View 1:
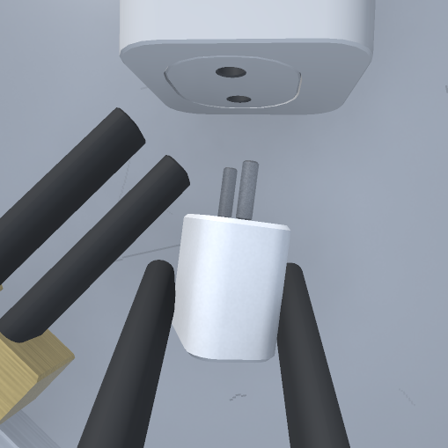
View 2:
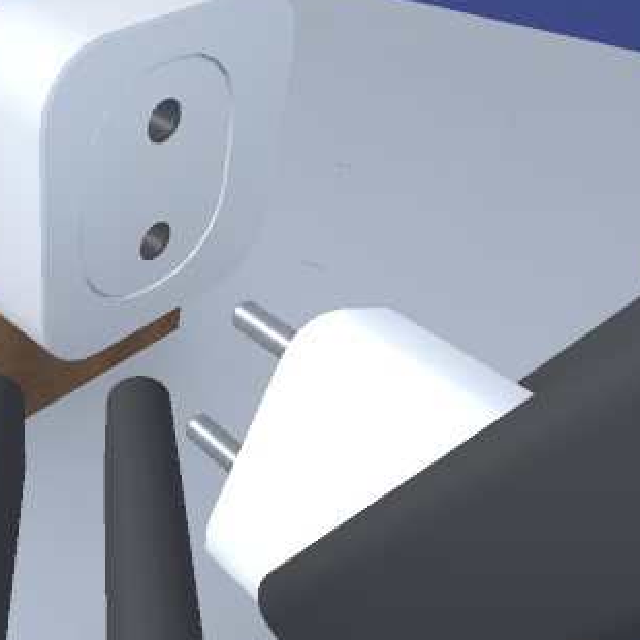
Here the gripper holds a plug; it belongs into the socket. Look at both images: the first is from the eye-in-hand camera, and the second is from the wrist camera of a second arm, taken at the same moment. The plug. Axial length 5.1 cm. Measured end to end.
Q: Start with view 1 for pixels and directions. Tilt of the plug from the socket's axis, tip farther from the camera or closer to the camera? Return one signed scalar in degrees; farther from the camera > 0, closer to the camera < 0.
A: +2

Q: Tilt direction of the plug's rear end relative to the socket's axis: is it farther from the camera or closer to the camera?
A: closer

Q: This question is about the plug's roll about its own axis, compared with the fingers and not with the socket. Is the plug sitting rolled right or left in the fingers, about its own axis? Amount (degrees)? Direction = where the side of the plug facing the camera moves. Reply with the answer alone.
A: right, 17 deg

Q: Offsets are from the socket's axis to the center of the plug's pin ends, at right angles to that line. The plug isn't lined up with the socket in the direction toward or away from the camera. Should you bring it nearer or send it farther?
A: Nearer

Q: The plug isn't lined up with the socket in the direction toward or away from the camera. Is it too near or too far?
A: Too far

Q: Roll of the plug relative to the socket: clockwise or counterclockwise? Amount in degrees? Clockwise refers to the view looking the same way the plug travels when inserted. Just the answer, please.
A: clockwise, 23 deg

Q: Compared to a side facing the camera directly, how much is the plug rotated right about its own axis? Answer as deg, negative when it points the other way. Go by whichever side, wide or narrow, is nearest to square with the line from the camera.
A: +17

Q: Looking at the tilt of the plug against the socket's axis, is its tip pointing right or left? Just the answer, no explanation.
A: right

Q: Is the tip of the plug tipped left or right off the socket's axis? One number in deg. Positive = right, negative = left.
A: +6
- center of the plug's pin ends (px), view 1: (240, 165)
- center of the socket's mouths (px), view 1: (235, 87)
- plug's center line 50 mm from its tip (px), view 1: (218, 335)
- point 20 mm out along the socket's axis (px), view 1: (233, 176)
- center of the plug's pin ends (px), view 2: (217, 369)
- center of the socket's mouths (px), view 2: (159, 184)
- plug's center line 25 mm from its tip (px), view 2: (350, 472)
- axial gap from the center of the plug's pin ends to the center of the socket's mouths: 14.6 mm
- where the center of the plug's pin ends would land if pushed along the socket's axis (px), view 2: (147, 321)
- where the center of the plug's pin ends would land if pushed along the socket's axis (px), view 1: (241, 113)
